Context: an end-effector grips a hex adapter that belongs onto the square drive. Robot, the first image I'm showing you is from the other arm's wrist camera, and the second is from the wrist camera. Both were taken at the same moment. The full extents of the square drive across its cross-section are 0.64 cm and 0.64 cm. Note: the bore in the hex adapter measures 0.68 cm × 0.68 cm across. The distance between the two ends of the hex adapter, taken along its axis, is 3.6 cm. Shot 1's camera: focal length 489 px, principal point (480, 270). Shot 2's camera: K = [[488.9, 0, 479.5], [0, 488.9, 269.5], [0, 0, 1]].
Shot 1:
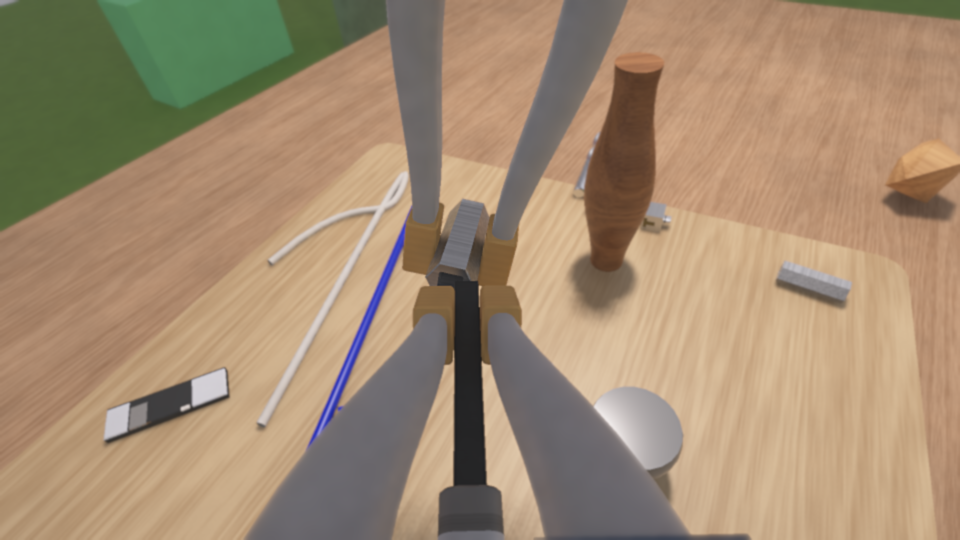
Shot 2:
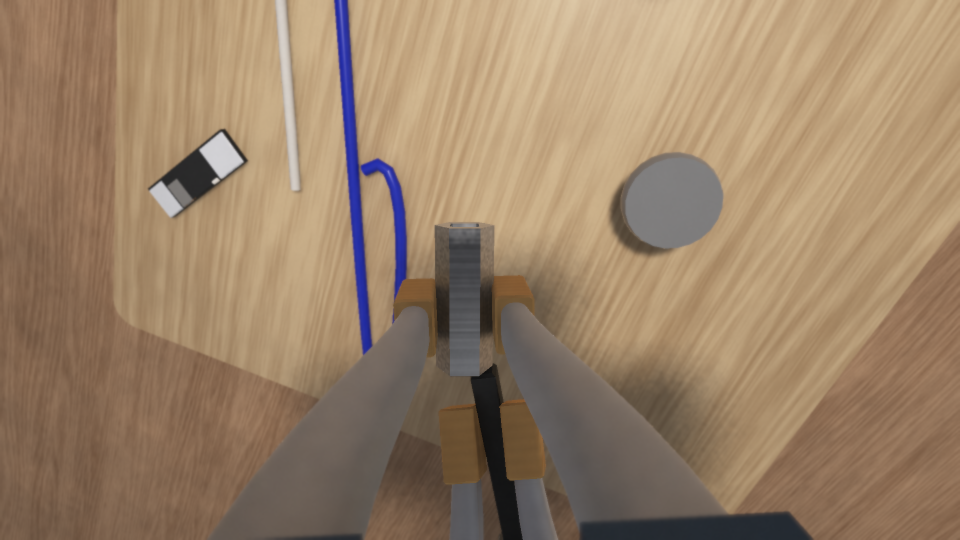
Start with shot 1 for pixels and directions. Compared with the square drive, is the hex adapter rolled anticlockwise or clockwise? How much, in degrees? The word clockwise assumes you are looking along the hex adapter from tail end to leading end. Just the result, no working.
8 degrees anticlockwise

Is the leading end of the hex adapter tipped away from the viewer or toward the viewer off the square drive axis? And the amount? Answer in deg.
6 degrees toward

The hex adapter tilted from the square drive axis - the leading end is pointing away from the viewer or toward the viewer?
Toward

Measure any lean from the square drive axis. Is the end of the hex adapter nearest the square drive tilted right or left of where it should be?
left

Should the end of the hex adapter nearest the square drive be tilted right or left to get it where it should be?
right

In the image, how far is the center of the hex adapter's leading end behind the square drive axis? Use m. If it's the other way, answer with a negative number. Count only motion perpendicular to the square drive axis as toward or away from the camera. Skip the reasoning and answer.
-0.0001
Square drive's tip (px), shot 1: (466, 287)
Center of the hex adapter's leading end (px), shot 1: (449, 283)
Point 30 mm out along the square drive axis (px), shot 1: (465, 220)
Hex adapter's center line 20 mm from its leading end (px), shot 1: (462, 242)
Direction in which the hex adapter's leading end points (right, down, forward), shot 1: [-0.14, 0.59, -0.79]
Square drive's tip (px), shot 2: (483, 369)
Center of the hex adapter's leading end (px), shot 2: (464, 366)
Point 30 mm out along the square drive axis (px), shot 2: (461, 255)
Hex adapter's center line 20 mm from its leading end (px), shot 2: (464, 289)
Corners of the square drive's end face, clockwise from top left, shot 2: (474, 365), (494, 362), (492, 373), (471, 375)
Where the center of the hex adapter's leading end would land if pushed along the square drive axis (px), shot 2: (465, 371)
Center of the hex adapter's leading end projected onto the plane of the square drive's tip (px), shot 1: (449, 287)

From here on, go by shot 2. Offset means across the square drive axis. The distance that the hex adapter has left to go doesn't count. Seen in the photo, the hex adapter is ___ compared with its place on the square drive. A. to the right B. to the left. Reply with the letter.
B

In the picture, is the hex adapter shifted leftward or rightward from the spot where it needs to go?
It's shifted leftward.
